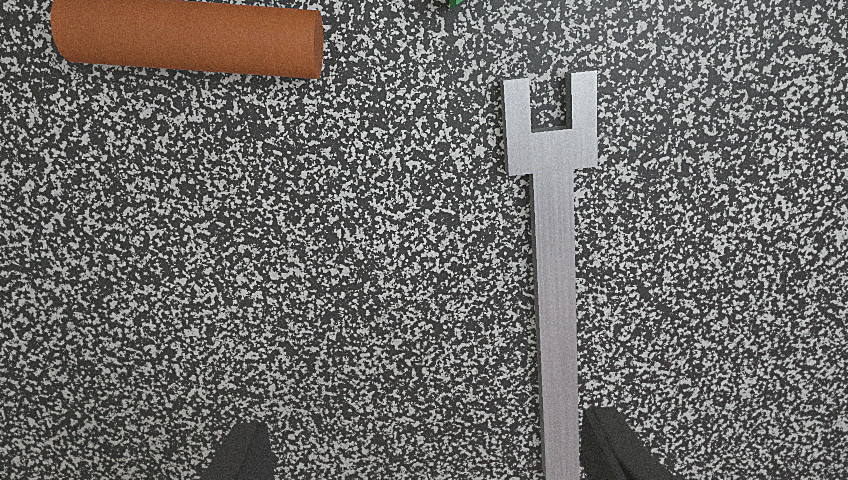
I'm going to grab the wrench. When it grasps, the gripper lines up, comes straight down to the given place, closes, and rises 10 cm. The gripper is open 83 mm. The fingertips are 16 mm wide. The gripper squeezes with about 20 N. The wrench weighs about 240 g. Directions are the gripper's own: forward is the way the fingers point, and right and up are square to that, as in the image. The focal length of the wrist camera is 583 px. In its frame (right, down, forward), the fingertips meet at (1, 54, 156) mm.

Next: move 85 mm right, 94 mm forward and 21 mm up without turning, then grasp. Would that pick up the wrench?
Yes

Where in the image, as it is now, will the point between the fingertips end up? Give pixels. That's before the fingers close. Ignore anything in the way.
(626, 240)

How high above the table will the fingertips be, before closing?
7 mm

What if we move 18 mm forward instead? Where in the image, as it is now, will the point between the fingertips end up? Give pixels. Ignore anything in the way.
(424, 401)

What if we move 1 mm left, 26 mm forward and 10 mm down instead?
(422, 414)

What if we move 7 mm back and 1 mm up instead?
(427, 453)
